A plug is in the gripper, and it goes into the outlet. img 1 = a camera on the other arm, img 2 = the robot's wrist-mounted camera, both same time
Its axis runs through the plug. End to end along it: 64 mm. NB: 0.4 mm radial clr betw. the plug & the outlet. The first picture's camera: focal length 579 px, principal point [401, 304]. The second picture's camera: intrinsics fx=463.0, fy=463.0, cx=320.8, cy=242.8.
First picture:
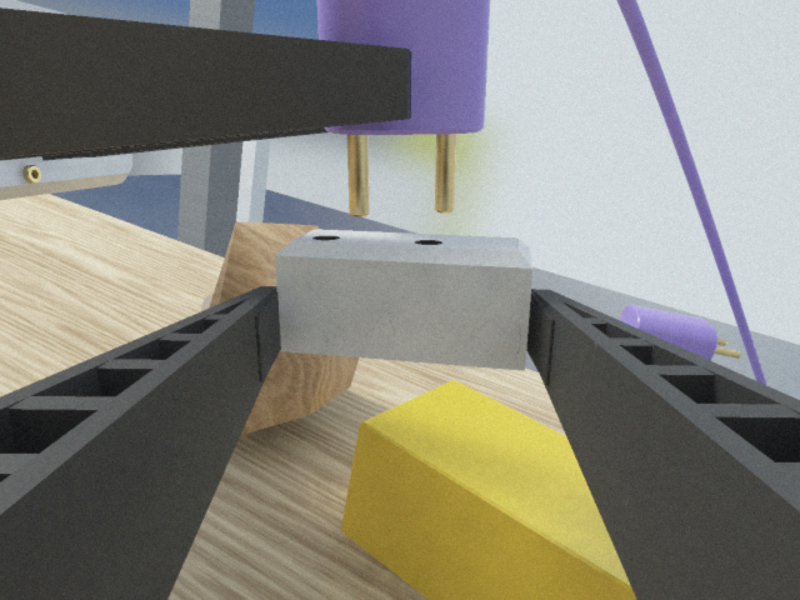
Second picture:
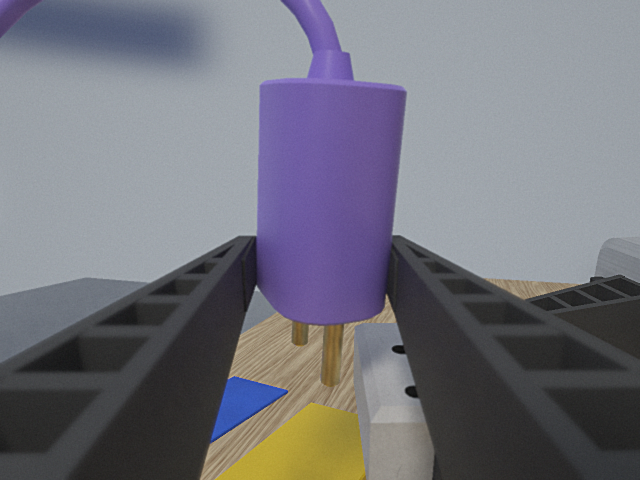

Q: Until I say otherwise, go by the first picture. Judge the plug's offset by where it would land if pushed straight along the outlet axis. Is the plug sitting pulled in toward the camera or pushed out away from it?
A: Pushed out away from the camera, 22.3 mm.
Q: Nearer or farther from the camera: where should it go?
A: nearer
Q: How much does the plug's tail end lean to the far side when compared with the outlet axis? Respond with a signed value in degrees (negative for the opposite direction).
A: -3
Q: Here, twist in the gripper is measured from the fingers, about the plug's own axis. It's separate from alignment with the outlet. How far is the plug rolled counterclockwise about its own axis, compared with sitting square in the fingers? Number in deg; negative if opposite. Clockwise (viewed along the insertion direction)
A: 23
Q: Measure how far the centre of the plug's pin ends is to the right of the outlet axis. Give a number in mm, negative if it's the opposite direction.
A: 5.1
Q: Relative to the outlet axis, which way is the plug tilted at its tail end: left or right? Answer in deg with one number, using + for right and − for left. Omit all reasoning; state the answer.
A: -1
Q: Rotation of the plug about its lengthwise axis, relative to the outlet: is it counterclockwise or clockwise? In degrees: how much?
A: 23 deg counterclockwise
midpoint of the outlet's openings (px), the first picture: [376, 240]
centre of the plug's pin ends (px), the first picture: [402, 213]
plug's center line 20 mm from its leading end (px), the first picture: [402, 117]
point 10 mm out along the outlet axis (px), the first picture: [376, 184]
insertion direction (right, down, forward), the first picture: [-0.01, 0.96, 0.29]
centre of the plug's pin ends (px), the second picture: [313, 361]
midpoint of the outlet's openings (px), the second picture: [407, 368]
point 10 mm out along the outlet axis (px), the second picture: [410, 331]
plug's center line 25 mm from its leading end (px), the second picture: [319, 263]
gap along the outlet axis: 1.8 mm
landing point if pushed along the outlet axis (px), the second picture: [313, 367]
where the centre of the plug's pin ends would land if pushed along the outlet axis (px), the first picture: [402, 221]
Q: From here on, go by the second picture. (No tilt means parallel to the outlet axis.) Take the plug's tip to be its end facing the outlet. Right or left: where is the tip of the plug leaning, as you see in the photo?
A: left
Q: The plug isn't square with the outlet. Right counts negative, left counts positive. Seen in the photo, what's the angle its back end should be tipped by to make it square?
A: 3°
